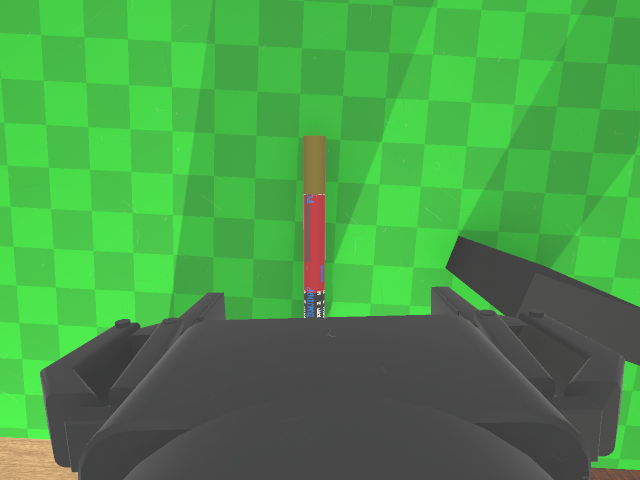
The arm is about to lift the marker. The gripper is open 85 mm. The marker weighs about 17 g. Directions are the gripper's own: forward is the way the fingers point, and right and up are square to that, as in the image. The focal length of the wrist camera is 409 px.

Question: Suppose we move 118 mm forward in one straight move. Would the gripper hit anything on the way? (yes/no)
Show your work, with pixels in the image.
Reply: Path of the gripper's tip: (327, 306) to (326, 251)
Height above the table: 138 mm to 20 mm
Nothing is in the way.
Answer: no

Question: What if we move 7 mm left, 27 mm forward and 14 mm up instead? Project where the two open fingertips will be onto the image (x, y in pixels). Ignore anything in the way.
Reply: (222, 261) and (401, 256)

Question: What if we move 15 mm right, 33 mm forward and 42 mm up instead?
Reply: (266, 200) and (445, 194)
